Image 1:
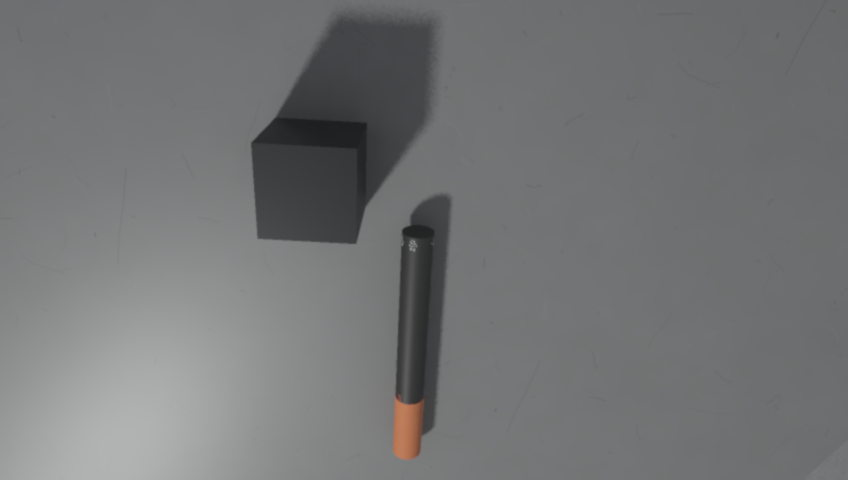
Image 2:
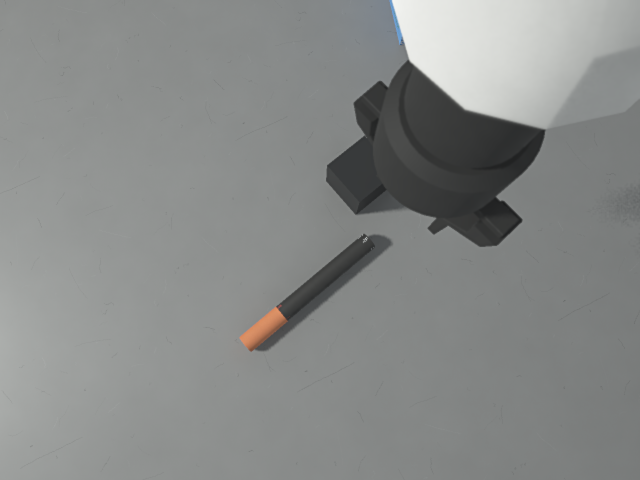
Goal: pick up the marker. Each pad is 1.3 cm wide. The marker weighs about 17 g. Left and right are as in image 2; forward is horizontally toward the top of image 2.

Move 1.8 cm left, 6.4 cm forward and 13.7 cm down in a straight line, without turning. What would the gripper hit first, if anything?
The cube
